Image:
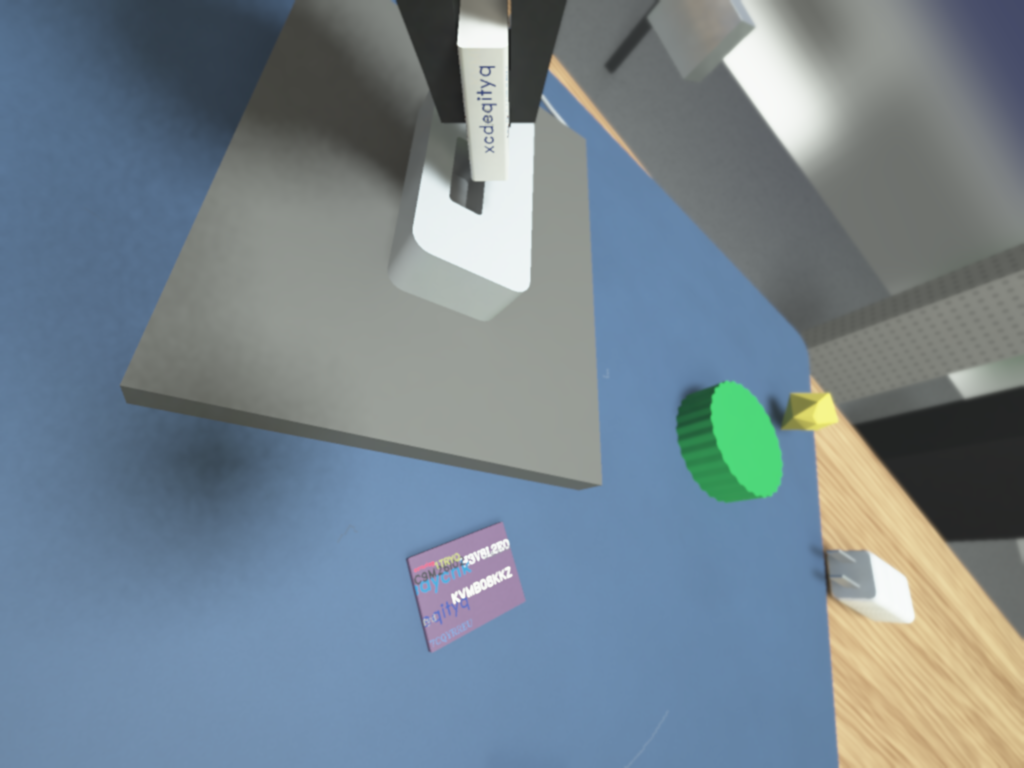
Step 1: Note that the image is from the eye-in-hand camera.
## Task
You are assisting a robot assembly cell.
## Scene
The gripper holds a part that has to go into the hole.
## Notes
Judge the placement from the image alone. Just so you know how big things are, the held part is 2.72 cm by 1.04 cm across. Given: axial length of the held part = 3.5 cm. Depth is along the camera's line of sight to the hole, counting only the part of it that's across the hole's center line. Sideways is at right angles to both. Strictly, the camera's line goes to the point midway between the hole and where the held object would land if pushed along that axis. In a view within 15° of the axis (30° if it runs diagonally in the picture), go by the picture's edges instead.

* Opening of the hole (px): x=469, y=175
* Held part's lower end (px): x=490, y=145
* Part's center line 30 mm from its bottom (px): x=485, y=30
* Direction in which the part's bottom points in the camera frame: [0.00, 0.37, 0.93]
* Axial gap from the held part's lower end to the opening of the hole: 12.5 mm
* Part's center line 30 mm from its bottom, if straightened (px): x=555, y=51
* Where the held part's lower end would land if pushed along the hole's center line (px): x=470, y=175
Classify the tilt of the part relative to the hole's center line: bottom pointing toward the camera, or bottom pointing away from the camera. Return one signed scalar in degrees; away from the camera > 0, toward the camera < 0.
15
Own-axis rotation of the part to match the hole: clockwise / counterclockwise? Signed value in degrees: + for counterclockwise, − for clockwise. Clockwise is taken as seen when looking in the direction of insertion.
-3
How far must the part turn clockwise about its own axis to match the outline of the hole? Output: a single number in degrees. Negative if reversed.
3
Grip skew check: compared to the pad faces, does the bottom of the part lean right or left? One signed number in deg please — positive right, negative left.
0
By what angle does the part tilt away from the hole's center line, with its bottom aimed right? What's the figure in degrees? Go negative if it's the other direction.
30
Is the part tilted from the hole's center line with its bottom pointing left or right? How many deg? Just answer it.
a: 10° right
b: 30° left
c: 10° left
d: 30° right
d
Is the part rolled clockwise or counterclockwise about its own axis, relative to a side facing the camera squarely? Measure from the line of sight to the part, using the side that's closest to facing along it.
Clockwise
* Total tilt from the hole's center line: 34°
